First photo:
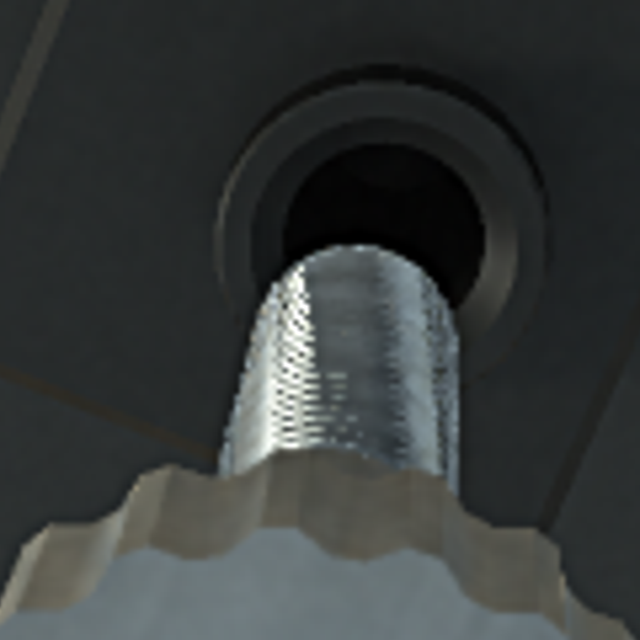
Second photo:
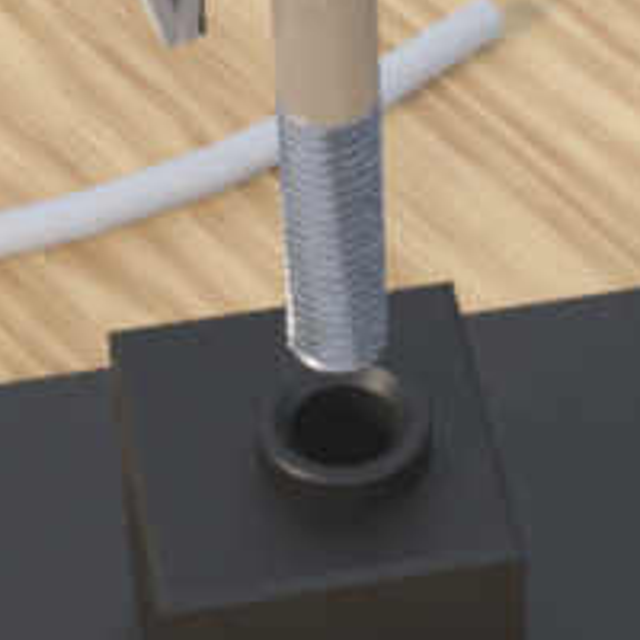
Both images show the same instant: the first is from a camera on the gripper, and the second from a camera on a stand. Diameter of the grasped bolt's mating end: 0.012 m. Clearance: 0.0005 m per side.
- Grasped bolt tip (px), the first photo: (356, 339)
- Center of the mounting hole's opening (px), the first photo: (383, 249)
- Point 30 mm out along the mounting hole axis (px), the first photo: (369, 376)
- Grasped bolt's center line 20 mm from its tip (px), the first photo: (343, 437)
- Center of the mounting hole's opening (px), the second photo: (343, 414)
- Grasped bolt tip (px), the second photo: (338, 337)
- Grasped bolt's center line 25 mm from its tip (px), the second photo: (332, 190)
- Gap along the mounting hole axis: 16.1 mm
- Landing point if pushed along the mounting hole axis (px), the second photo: (342, 426)
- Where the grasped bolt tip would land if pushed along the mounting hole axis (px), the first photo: (364, 274)

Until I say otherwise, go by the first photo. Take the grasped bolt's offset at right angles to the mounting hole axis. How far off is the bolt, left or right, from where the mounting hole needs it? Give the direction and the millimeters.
1.2 mm left

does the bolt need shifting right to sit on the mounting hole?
yes

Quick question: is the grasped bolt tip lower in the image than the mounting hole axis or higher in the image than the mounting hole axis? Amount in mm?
1.6 mm lower

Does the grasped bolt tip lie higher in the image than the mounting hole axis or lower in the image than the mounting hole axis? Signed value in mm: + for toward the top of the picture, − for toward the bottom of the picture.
-1.6
